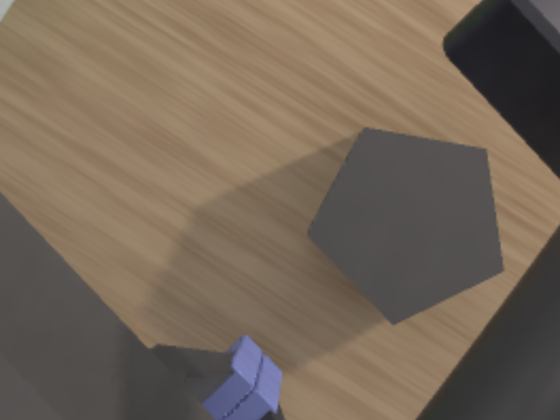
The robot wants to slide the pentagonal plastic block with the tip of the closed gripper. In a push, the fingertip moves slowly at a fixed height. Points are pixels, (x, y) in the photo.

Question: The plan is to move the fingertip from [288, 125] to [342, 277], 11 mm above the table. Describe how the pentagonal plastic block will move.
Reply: It slides, and turns counterclockwise by about 40° (seen from above).
